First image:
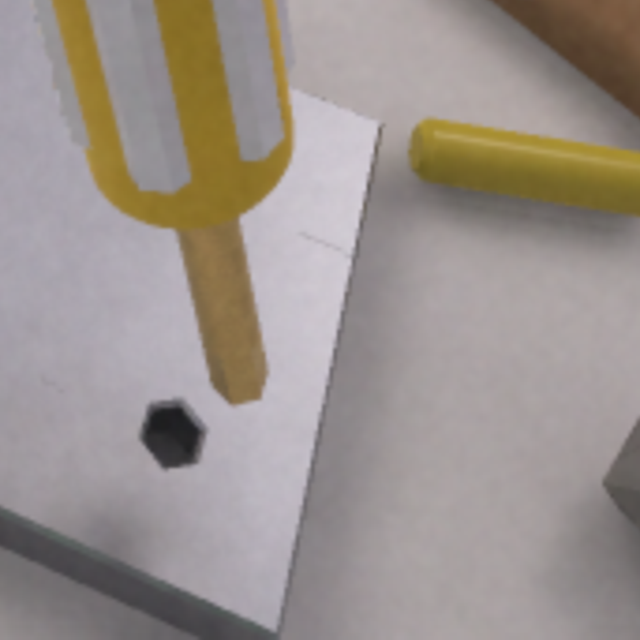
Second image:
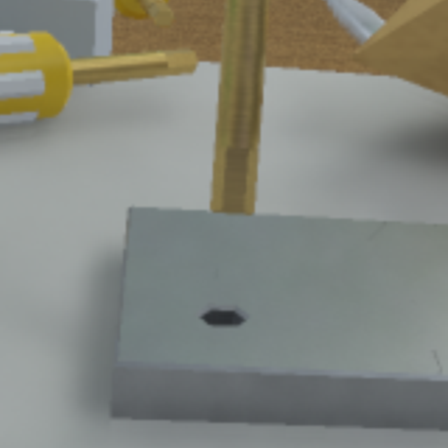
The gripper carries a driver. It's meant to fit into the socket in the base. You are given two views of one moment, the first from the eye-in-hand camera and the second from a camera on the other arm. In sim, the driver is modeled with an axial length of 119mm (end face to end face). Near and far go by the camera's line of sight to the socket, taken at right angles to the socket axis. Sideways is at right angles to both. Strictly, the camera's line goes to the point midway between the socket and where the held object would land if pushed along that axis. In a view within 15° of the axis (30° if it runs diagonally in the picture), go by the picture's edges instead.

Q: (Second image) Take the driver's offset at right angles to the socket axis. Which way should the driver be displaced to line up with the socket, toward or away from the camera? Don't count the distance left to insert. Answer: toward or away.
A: away

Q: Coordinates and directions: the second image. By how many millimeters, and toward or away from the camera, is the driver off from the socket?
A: 4.2 mm toward the camera.

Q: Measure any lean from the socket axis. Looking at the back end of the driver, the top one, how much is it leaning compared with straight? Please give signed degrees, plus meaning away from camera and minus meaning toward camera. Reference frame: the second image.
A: +21°

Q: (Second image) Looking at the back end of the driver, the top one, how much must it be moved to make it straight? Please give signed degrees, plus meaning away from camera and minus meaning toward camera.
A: -21°

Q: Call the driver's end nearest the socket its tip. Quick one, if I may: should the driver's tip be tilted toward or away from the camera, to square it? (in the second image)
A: Away
